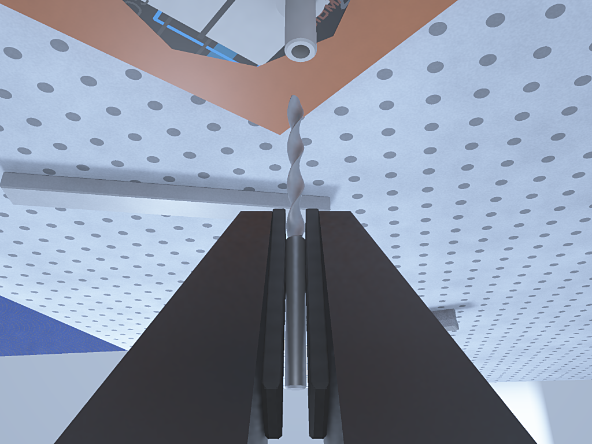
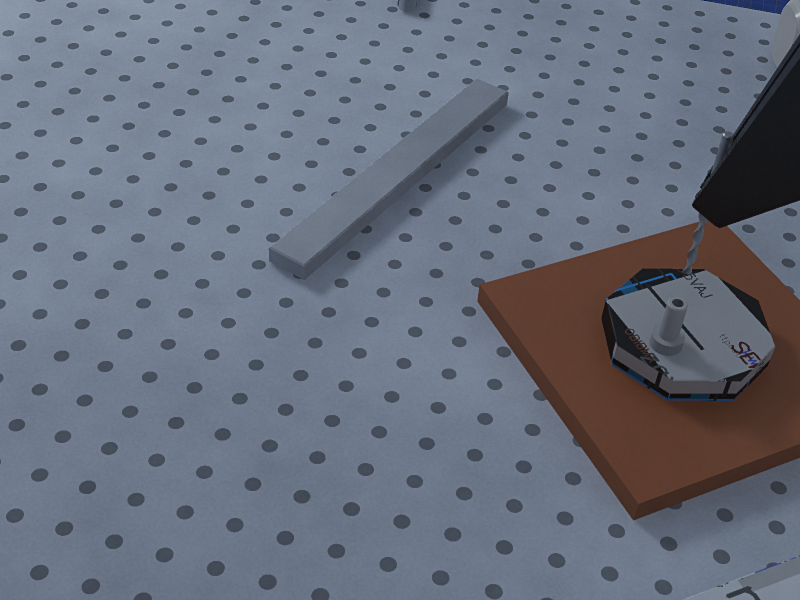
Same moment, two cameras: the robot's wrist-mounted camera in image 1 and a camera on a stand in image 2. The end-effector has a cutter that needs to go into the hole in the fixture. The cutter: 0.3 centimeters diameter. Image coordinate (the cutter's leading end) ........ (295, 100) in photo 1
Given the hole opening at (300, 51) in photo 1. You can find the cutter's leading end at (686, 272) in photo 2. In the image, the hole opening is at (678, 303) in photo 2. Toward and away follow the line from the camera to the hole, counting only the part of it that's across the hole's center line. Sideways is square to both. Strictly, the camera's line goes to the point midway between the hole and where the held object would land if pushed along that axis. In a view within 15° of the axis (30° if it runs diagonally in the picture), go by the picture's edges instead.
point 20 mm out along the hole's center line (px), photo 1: (301, 137)

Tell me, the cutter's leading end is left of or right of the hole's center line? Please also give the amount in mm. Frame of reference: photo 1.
left, 1.0 mm
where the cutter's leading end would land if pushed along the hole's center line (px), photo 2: (678, 300)
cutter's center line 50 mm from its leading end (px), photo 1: (295, 386)
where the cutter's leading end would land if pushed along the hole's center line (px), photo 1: (295, 52)

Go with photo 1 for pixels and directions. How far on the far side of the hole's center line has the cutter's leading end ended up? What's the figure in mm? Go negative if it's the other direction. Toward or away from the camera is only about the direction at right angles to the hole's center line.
+0.3
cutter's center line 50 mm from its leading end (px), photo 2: (728, 135)
